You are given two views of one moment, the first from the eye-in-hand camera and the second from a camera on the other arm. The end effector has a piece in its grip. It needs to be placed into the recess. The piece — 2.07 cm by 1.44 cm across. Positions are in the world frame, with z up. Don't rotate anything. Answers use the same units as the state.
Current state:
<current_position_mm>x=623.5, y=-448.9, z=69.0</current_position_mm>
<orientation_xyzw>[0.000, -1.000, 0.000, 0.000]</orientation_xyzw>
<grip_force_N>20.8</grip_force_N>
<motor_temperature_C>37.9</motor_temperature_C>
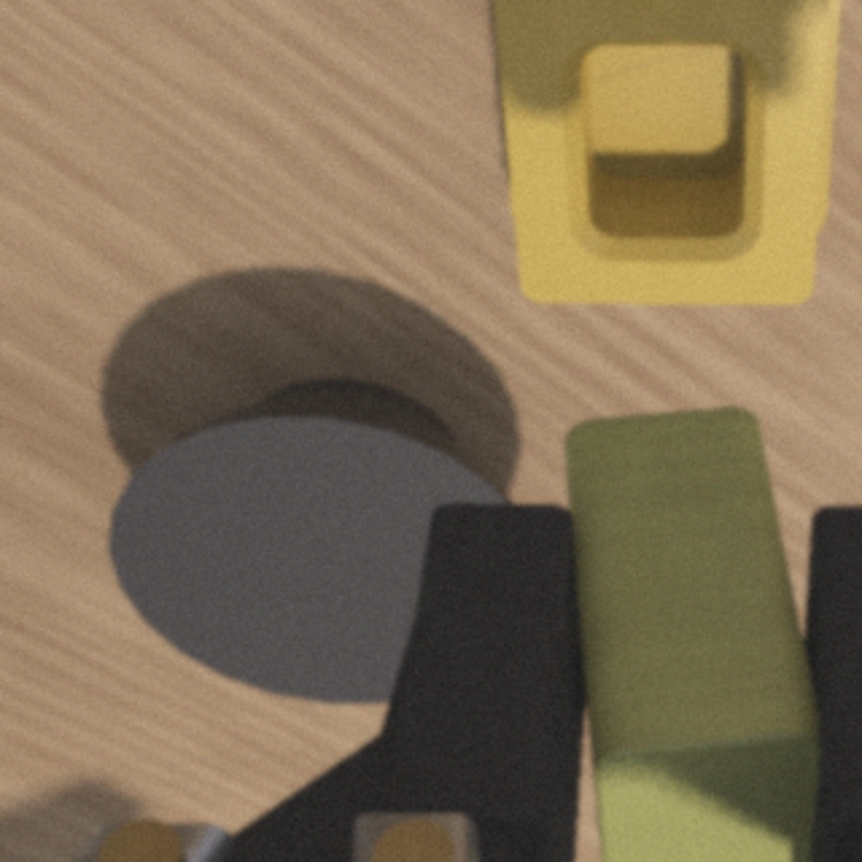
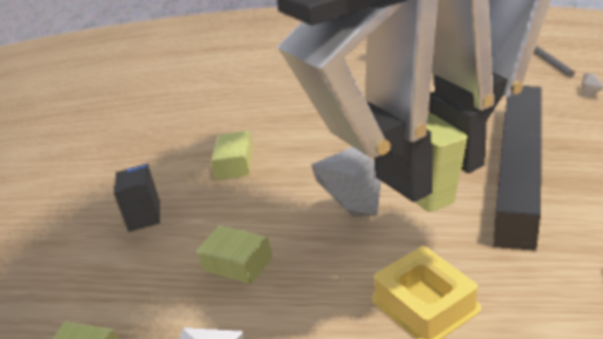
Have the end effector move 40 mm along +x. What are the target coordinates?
x=663.5, y=-448.9, z=69.0
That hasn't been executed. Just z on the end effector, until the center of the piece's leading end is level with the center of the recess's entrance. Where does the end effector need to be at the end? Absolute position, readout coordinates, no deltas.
x=623.5, y=-448.9, z=23.9
